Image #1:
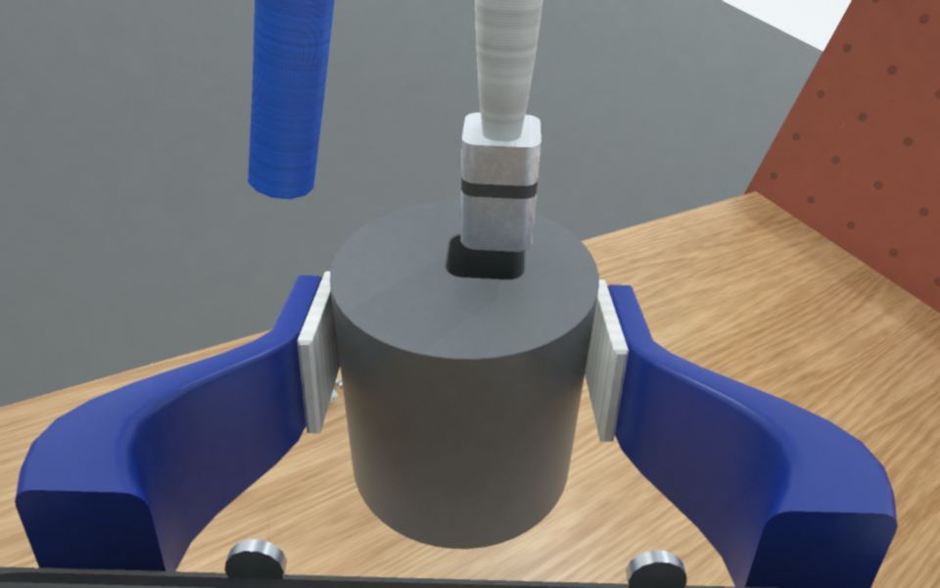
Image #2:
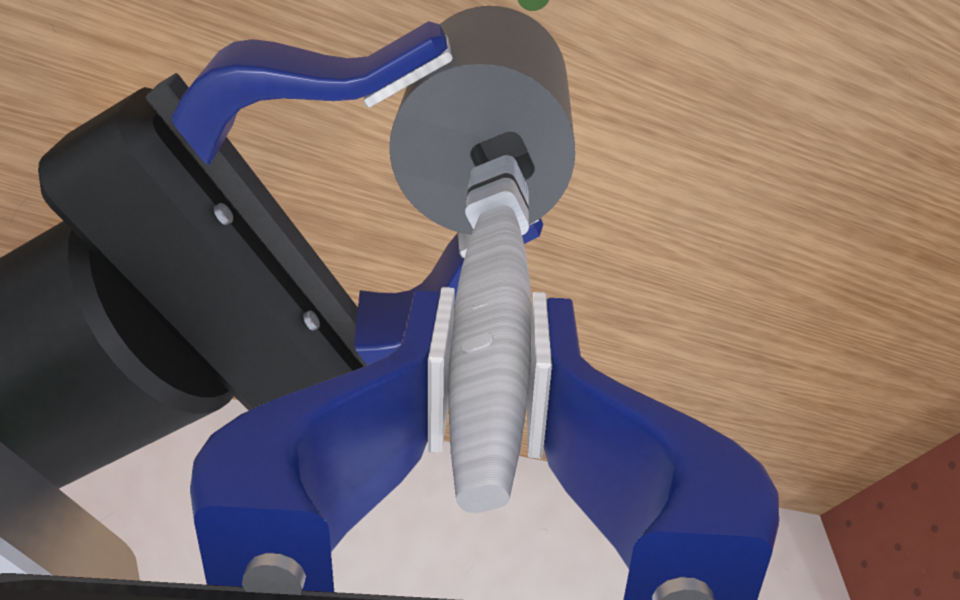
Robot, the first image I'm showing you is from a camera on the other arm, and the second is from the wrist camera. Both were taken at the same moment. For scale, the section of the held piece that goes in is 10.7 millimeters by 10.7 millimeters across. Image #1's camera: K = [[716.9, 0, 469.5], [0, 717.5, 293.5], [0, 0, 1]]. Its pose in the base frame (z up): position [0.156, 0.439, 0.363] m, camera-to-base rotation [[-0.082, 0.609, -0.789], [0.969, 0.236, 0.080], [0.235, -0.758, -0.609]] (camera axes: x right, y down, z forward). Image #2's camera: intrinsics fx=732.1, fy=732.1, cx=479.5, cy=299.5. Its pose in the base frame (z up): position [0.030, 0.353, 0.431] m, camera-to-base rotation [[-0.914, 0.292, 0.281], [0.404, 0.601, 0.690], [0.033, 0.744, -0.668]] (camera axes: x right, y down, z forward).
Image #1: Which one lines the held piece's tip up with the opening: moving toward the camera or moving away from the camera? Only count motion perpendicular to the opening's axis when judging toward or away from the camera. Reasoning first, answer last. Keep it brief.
Image #1: tip at (496, 232), opening at (486, 255)
Image #2: tip at (499, 180), opening at (502, 162)
Let g be the gap along the axis, d the offset away from image #1's camera, and s the offset to the right in image #1
s ≈ 1.5 mm
In image #1 it looks 3.6 mm out along the axis: 0.82 g + 0.57 d = 3.6
In image #2 it looks -0.4 mm across the axis (right is positive): 0.88 d + 0.47 s = -0.4
Solving: g = 5.3 mm, d = -1.3 mm
Final answer: away
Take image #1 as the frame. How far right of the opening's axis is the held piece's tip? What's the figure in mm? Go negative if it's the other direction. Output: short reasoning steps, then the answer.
Tip at (496, 232), opening at (486, 255)
Gap along the axis ≈ 5.2 mm
Pushed straight in, it lands at (495, 260)
Its miss has a component of 9.5 px right
Scale that way ≈ 6.33 px/mm
Offset = 9.5 / 6.33 = 1.5 mm
Final answer: 1.5
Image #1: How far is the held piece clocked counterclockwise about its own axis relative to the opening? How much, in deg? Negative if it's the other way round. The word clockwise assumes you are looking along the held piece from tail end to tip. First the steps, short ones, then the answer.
Across its tip, its midline runs from (463, 230) to (529, 233)
Matched to the opening, that would run from (463, 230) to (529, 233)
So it's rolled about 0°
Final answer: 0
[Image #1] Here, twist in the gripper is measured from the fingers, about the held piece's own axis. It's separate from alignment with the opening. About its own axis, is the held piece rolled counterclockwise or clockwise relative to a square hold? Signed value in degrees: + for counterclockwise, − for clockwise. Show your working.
Across its tip, its midline runs from (463, 230) to (529, 233)
Square in the fingers, that would run from (468, 223) to (526, 241)
So it's rolled about 27° counterclockwise
Final answer: 27
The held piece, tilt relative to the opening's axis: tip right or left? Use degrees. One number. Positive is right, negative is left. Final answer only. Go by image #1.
0
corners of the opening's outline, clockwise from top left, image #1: (450, 232), (524, 236), (524, 280), (444, 275)
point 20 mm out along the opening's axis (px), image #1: (490, 138)
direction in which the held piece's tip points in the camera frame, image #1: [-0.02, 0.80, 0.60]
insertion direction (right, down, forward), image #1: [-0.02, 0.79, 0.61]
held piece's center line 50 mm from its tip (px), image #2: (491, 321)
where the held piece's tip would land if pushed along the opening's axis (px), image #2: (500, 170)
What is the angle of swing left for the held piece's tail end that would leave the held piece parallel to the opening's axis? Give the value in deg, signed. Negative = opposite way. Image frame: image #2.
1
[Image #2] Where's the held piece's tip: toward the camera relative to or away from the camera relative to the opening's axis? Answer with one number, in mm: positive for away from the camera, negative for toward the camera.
1.9
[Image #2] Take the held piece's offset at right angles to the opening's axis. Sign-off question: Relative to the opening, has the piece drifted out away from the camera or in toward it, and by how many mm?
Out away from the camera, 1.9 mm
